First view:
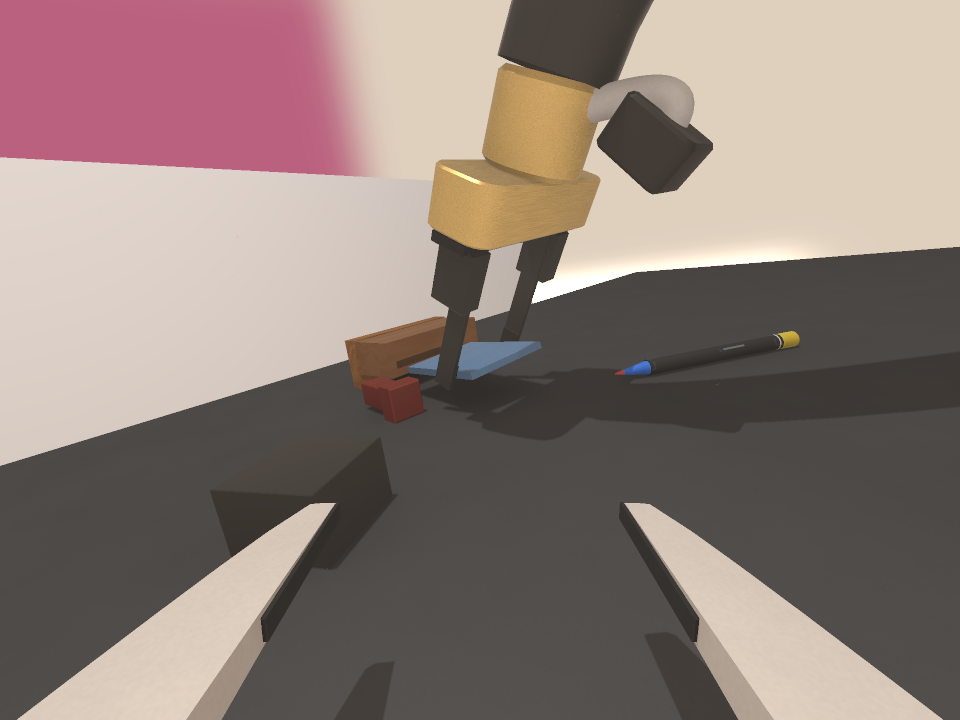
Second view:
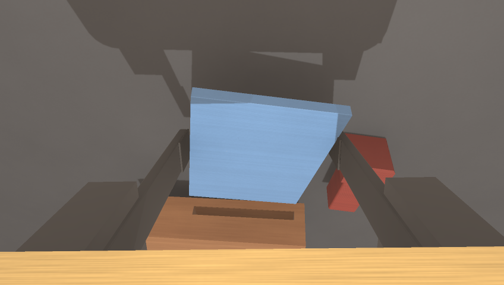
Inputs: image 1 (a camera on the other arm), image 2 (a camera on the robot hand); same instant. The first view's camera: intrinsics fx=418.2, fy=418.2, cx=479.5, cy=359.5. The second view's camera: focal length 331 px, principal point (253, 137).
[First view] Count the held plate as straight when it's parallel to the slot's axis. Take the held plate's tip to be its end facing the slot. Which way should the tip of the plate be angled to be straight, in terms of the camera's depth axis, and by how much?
Toward the camera, 12.2°
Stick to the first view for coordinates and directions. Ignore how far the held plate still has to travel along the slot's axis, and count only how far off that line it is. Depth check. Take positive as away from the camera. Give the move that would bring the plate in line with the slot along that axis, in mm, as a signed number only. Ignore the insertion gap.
+1.0
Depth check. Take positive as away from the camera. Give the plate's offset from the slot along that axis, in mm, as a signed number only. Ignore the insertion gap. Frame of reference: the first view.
-1.0
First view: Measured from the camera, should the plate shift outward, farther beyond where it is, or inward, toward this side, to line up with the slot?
Outward
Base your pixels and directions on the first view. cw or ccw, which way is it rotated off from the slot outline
ccw
